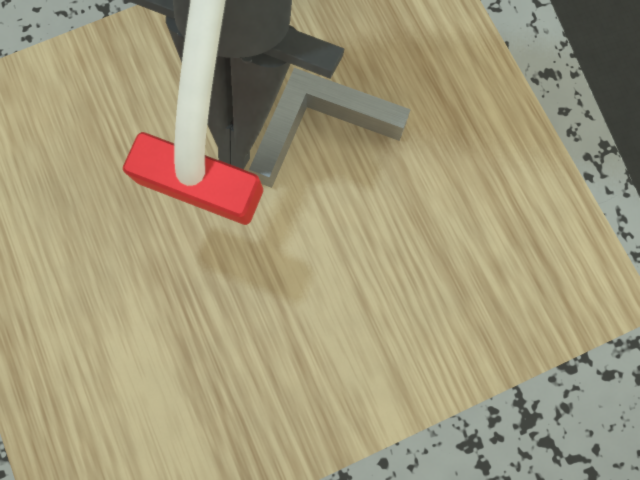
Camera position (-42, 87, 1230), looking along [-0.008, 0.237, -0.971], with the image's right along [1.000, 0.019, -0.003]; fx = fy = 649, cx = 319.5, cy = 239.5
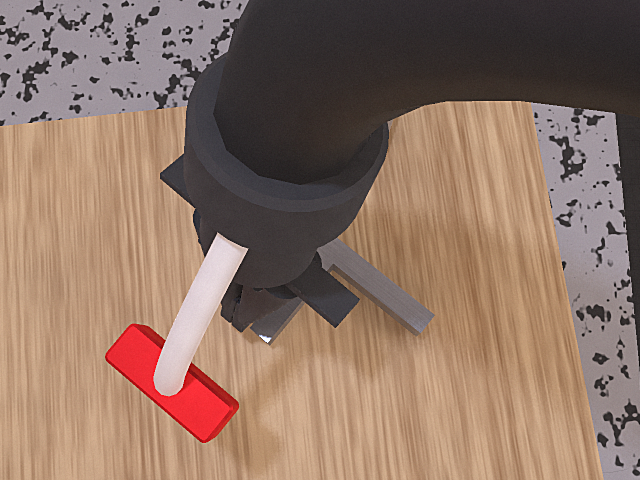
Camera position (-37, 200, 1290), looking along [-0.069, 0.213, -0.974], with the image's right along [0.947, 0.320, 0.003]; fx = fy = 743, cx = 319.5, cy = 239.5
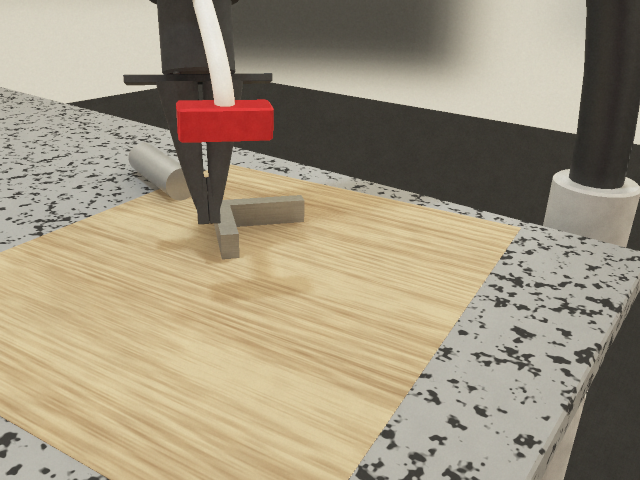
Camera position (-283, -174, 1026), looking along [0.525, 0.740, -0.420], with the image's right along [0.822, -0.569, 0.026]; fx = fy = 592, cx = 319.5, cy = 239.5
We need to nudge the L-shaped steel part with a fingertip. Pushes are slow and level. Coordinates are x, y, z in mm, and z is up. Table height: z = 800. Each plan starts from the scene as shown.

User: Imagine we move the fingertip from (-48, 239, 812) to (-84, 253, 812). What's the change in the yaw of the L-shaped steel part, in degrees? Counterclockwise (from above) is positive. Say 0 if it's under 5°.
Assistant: -21

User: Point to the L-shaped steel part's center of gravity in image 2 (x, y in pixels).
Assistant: (338, 290)

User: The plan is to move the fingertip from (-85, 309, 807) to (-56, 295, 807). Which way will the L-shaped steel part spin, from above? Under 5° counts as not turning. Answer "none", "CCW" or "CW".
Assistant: CW

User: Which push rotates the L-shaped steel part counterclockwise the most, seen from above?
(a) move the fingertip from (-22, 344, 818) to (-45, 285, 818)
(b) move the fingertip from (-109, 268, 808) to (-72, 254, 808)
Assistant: (b)

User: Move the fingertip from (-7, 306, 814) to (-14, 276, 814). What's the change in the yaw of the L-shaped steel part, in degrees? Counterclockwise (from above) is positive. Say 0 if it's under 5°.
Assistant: -17

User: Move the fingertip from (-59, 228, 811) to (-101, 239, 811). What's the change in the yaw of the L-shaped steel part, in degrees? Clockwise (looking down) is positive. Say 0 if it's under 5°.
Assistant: 28

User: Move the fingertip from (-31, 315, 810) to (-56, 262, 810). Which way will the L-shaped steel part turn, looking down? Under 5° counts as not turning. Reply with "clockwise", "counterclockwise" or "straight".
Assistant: straight
